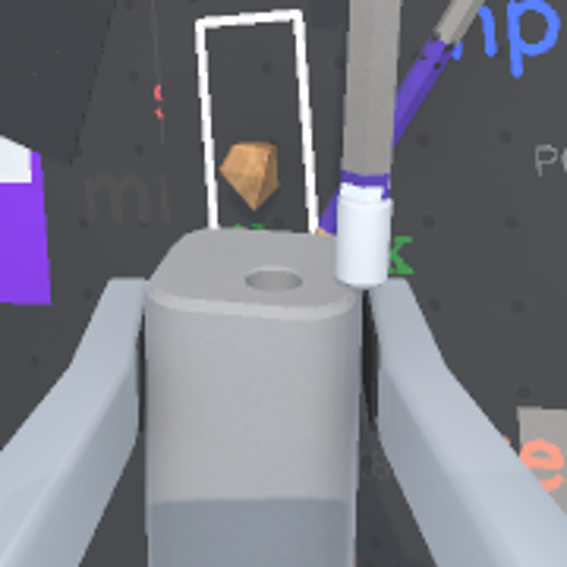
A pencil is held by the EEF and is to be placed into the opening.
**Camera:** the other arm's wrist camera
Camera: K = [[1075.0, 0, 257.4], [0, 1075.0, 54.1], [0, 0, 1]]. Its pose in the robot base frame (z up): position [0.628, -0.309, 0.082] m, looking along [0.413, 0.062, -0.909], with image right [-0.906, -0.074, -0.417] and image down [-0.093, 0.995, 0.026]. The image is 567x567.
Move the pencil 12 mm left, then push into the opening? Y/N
Yes. It's already straight, so go ahead.
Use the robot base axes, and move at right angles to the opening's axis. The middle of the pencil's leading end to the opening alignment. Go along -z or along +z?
+z
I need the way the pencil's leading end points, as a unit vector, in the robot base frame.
[0.02, 0.99, -0.15]
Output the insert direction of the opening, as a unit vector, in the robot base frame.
[0.00, 0.99, -0.15]
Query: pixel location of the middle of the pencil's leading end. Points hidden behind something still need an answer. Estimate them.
x=360, y=281
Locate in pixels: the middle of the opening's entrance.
x=273, y=278
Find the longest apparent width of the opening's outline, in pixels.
57 px
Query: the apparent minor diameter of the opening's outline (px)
23 px
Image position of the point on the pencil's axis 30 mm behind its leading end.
x=372, y=68
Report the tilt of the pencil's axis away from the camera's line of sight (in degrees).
67°
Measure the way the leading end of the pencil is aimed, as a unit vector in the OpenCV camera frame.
[-0.03, 0.98, 0.21]
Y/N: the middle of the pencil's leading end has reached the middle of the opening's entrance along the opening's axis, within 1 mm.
Yes
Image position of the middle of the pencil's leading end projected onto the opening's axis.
x=273, y=276
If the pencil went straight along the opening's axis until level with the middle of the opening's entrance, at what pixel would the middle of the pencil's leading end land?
x=360, y=282
